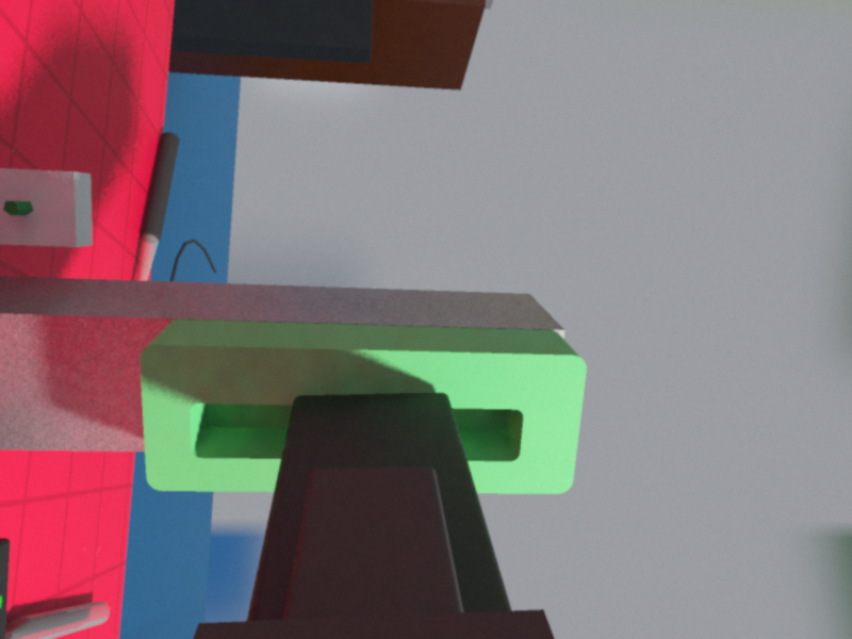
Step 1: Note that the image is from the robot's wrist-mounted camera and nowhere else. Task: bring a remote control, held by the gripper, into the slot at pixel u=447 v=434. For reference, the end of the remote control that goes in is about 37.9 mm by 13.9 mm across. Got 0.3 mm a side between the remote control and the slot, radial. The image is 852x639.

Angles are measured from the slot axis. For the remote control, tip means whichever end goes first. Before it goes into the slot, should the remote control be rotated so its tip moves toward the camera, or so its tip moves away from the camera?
It should be rotated so its tip moves away from the camera.
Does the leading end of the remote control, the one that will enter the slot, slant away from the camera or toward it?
toward
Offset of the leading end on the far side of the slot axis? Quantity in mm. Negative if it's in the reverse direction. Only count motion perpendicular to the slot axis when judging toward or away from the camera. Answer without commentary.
-8.2
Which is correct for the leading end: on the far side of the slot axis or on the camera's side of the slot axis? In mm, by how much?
8.2 mm to the camera's side
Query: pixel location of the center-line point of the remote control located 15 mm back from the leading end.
(373, 447)
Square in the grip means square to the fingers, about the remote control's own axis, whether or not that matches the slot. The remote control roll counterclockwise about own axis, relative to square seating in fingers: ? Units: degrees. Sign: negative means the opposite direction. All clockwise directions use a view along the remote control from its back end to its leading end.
0
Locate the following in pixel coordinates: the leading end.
(372, 418)
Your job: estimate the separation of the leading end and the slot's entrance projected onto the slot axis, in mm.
1.8
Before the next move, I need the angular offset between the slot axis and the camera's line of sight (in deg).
26
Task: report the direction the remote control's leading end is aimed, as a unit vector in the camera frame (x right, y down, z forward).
[-0.09, -0.30, 0.95]
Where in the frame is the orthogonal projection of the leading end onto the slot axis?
(447, 437)
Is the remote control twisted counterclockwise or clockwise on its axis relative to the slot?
Counterclockwise
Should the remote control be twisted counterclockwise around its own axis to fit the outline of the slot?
No
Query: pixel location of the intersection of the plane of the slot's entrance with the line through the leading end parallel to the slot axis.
(371, 415)
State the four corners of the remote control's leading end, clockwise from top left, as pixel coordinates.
(296, 397), (446, 393), (444, 439), (298, 443)
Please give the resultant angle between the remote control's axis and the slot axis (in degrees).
2
